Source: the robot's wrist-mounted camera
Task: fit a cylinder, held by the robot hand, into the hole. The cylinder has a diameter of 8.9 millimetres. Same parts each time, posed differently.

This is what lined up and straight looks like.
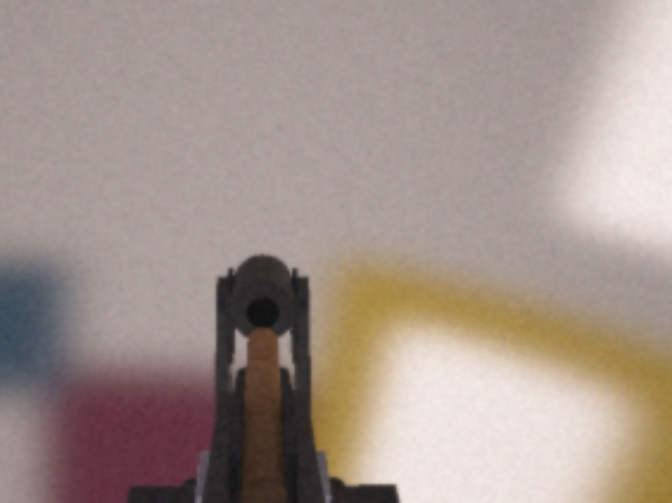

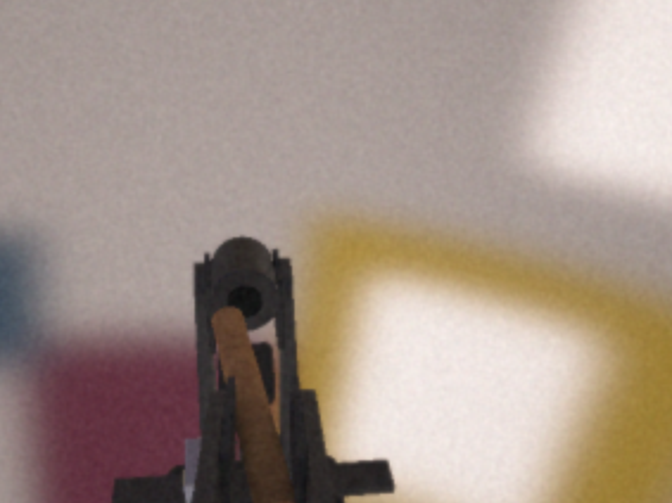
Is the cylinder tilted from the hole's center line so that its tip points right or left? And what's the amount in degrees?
Left, 8°
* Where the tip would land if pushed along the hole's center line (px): (227, 301)
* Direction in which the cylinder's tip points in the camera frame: [-0.21, -0.55, 0.81]
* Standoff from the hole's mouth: 11.0 mm

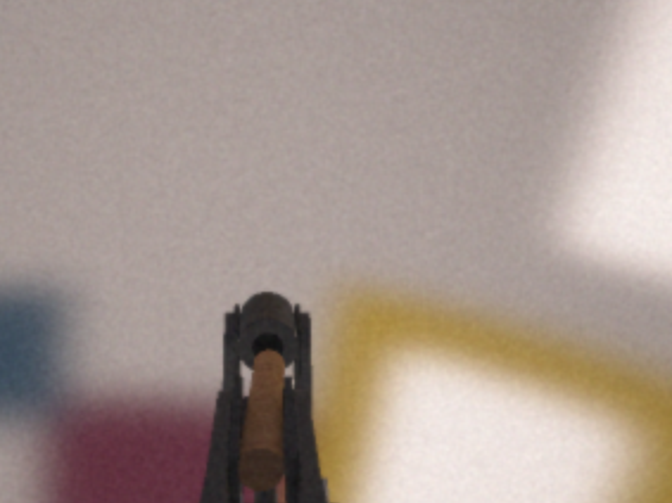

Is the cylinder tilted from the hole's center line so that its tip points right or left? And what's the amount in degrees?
Right, 2°
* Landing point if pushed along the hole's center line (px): (268, 324)
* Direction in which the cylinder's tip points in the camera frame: [0.02, -0.18, 0.98]
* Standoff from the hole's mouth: 30.2 mm

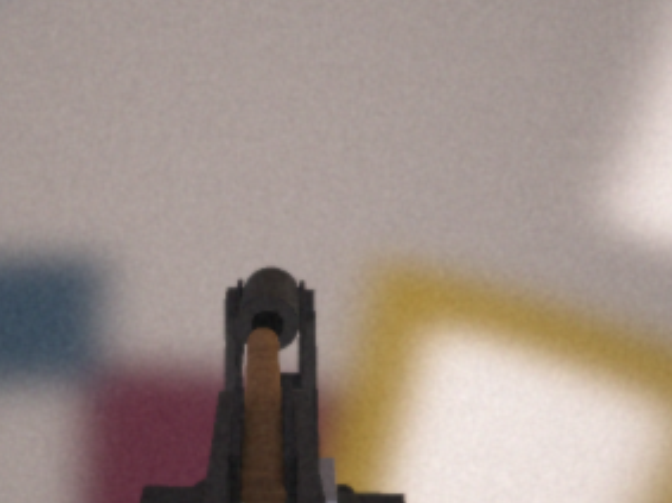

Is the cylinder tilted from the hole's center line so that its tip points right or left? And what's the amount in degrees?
Left, 3°
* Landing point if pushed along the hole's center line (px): (267, 306)
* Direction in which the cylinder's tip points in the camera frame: [-0.01, -0.37, 0.93]
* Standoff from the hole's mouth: 25.0 mm

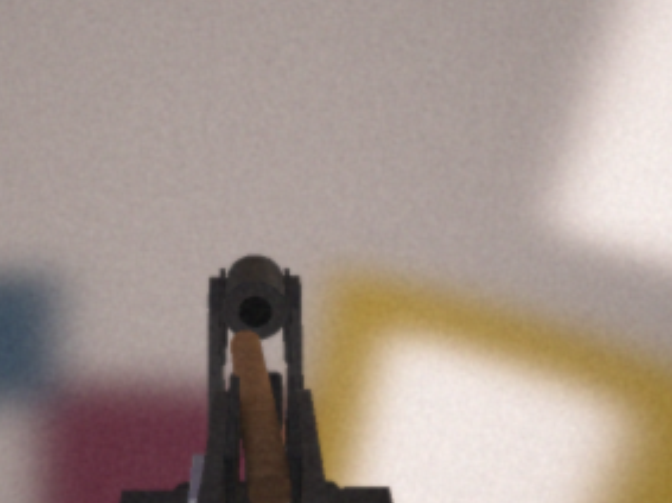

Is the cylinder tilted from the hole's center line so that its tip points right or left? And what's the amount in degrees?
Left, 5°
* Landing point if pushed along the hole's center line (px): (246, 315)
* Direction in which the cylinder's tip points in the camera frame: [-0.12, -0.35, 0.93]
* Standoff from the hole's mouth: 20.7 mm

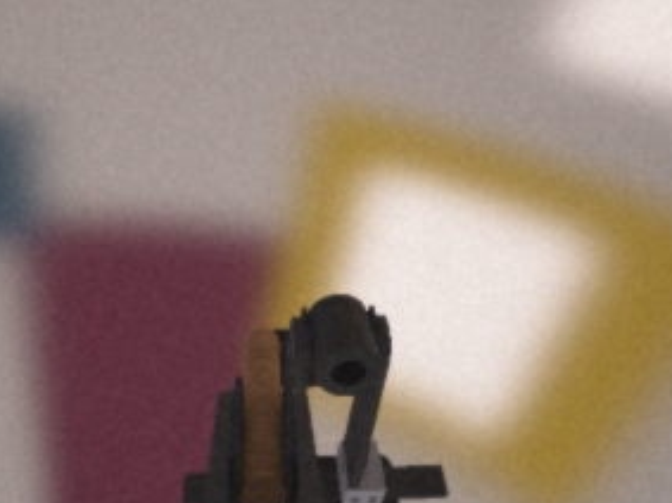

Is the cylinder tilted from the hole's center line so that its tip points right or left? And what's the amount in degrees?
0°
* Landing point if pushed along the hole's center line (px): (262, 339)
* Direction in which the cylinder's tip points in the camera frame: [-0.01, -0.37, 0.93]
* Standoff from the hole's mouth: 1.2 mm
